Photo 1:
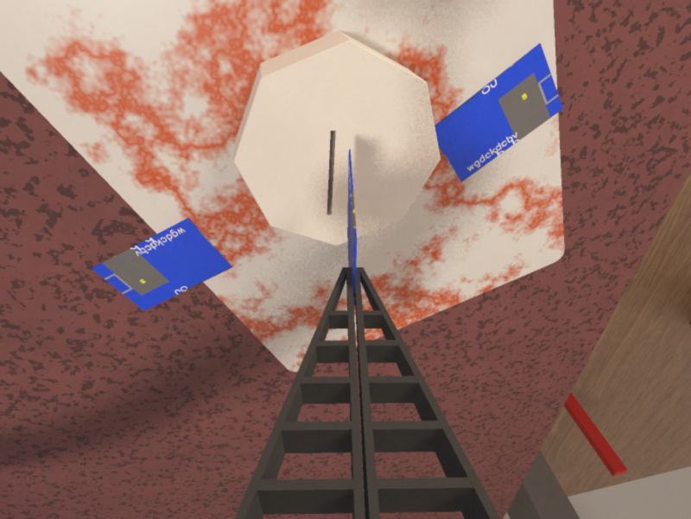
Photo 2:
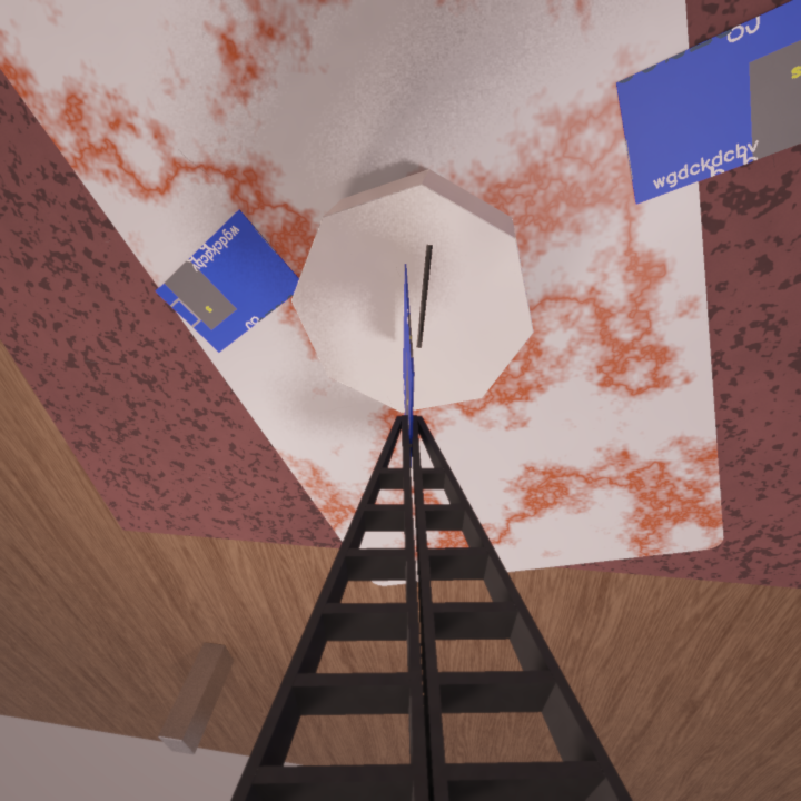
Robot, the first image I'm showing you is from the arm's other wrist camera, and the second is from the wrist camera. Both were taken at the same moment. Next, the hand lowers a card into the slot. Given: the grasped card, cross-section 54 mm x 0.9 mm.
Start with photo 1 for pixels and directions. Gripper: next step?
Swing the card's tail end 9° right and 4° away from the camera, pivoting on its tip. Turn it 3° clockwise, as seen from its tail end. Move the card 6 mm left and 2 mm toward the camera. Then push it straight in.
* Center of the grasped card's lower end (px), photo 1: (348,194)
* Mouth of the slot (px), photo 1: (331,175)
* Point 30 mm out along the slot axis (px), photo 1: (339,199)
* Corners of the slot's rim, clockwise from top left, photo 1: (330,130), (335,130), (331,214), (326,214)
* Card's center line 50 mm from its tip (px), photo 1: (351,245)
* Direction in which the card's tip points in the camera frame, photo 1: [-0.02, -0.60, 0.80]
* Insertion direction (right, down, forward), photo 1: [-0.18, -0.60, 0.78]
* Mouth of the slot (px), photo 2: (423,300)
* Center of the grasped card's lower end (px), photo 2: (404,320)
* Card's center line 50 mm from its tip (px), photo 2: (407,380)
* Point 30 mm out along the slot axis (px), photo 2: (416,326)
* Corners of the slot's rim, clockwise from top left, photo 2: (426,244), (432,245), (421,348), (416,347)
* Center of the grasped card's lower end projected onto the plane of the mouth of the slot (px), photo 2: (411,298)
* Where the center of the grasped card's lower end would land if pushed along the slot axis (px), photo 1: (341,175)
